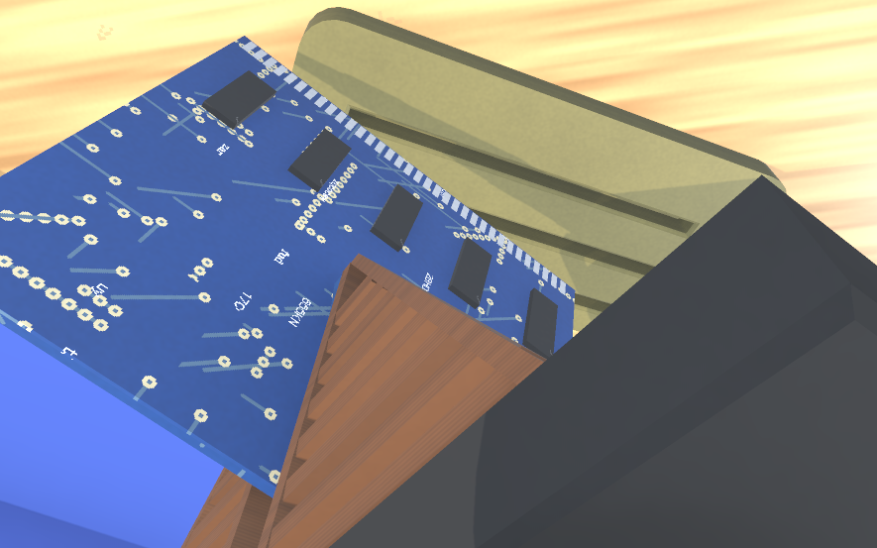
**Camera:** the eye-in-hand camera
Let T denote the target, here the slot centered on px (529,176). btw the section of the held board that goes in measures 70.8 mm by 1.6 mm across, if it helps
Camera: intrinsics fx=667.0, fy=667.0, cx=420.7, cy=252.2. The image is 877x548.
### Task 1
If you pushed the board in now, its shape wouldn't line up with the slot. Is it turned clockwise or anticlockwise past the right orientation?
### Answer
It's turned clockwise past it.
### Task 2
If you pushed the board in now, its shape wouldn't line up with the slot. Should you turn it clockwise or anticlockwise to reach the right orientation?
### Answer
Turn it anticlockwise.
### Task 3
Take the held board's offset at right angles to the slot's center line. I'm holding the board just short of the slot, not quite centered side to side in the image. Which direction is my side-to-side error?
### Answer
Leftward.
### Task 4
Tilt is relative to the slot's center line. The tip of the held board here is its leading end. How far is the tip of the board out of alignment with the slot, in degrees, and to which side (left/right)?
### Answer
12 degrees, right
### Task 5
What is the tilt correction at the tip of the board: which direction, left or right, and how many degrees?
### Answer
Left, 12°
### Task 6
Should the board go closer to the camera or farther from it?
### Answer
Farther
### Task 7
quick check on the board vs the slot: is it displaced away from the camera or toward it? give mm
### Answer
toward the camera, 10 mm
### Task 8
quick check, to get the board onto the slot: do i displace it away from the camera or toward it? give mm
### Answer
away from the camera, 10 mm
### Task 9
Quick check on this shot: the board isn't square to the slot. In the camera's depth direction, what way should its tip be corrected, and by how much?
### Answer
Toward the camera, 6°
